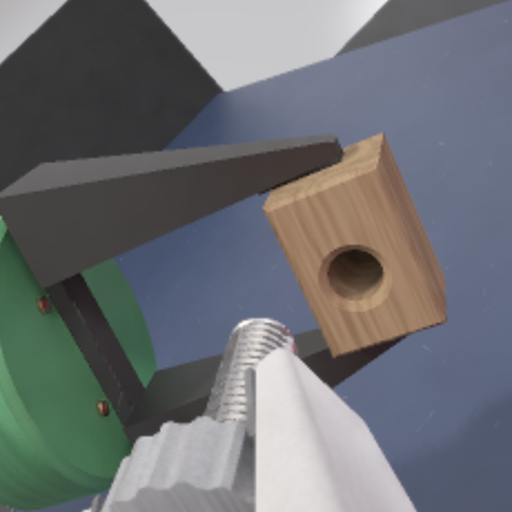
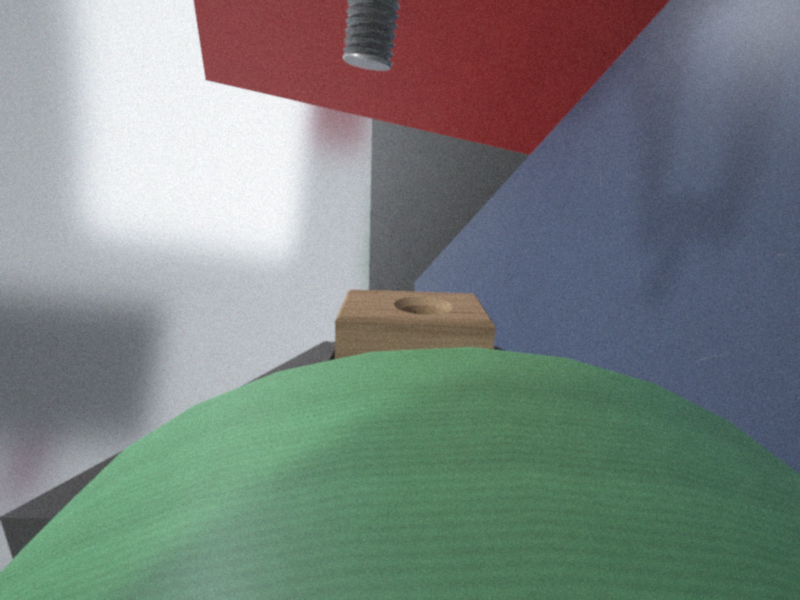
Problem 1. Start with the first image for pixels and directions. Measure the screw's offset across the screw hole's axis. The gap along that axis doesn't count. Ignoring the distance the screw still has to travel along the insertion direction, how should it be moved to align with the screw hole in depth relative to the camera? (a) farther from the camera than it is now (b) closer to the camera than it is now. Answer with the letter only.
a
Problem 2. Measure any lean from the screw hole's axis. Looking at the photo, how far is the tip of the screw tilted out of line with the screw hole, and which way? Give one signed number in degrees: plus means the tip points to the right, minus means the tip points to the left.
-3°
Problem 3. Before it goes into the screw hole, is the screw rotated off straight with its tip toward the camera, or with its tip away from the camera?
It's rotated with its tip toward the camera.
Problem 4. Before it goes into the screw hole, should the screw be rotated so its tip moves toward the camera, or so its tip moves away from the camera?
It should be rotated so its tip moves away from the camera.
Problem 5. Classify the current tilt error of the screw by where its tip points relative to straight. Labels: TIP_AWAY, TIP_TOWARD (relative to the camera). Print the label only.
TIP_TOWARD
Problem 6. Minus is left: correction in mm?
13.9 mm
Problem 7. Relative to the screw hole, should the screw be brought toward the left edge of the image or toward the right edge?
It should be brought toward the right edge.
